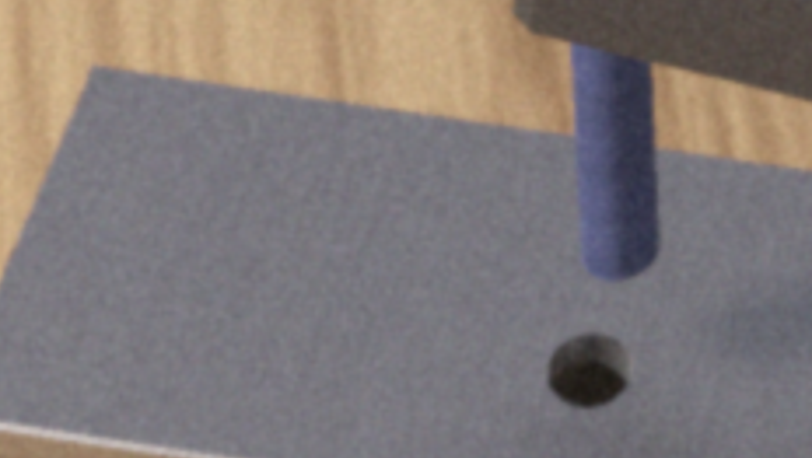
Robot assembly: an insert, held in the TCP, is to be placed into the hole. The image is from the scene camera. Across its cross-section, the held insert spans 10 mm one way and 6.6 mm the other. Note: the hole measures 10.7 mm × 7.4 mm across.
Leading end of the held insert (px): (620, 249)
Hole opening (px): (589, 370)
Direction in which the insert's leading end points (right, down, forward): [0.04, 0.76, 0.65]
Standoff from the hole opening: 11 mm
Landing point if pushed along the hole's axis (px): (612, 354)
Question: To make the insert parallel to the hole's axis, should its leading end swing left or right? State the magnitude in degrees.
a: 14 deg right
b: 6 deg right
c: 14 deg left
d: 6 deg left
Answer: d
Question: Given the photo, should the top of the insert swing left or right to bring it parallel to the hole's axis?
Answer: Right
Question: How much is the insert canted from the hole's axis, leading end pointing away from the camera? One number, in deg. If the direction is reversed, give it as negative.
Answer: -4
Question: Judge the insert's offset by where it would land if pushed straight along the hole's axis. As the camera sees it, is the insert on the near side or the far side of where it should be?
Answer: the far side
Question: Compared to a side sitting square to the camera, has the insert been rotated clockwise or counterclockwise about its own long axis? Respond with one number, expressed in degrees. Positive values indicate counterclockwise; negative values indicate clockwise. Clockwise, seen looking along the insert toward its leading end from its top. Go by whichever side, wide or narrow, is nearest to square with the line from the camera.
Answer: -11
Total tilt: 7 deg
